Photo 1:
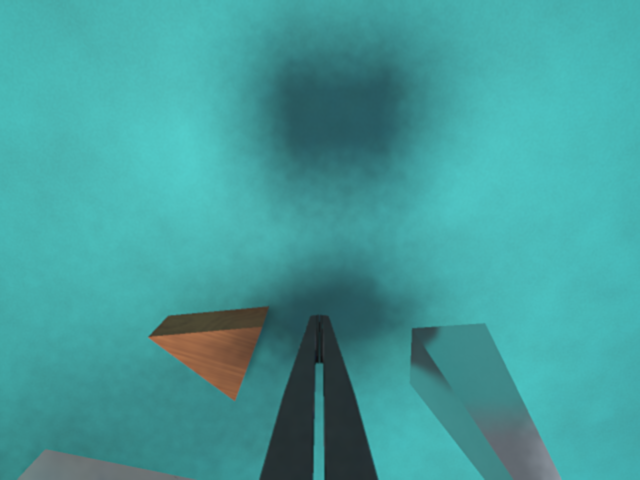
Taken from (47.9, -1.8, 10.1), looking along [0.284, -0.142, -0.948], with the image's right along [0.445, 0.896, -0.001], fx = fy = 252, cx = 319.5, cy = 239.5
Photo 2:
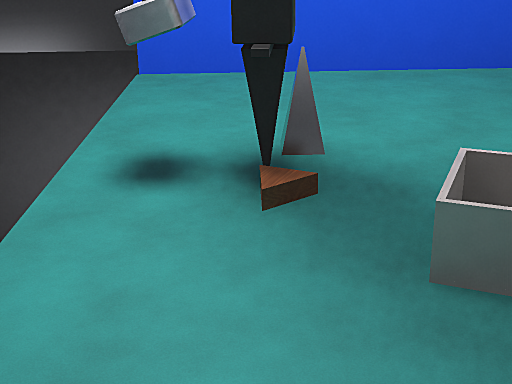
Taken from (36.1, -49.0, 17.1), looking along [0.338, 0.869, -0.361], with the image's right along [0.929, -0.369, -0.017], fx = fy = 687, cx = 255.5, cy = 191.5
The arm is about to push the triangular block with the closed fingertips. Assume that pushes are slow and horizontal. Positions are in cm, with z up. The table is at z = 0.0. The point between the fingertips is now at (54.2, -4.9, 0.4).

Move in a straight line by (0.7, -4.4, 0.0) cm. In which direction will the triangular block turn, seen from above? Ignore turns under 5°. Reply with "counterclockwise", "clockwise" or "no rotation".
clockwise

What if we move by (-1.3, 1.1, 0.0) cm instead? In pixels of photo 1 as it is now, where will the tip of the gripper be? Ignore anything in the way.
(327, 285)

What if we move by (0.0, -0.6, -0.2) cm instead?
(308, 320)

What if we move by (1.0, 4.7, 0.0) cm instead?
(427, 295)
